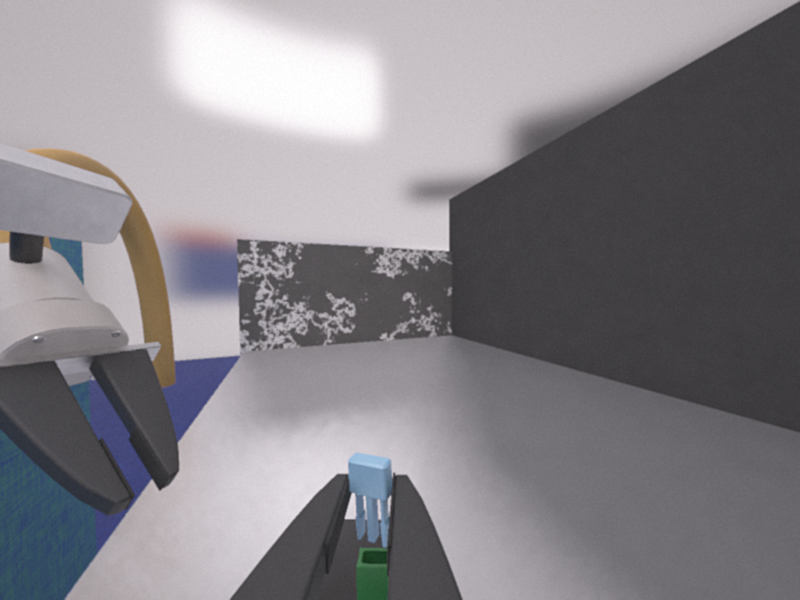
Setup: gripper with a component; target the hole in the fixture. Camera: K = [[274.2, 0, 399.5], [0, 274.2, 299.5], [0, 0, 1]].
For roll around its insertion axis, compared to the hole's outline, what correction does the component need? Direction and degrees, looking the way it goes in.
Counterclockwise 21°
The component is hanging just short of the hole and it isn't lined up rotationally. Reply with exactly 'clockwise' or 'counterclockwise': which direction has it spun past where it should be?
clockwise
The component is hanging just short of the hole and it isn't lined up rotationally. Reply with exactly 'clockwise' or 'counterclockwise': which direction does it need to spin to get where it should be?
counterclockwise
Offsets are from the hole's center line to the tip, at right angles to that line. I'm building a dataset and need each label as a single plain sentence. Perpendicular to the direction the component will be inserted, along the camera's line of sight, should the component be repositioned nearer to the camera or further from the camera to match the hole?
It should be repositioned further from the camera.
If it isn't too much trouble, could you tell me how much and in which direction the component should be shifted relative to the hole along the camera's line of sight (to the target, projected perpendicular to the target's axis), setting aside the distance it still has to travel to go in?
3 mm away from the camera
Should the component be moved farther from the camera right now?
Yes
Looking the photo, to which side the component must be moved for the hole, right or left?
Right
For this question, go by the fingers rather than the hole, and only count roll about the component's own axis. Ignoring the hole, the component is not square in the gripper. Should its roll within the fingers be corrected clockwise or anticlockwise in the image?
Anticlockwise
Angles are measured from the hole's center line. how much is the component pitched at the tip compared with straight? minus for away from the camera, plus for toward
+3°
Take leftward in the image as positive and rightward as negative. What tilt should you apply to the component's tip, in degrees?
3°
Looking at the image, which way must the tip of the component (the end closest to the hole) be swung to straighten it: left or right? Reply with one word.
left
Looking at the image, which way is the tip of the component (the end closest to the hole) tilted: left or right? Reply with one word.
right
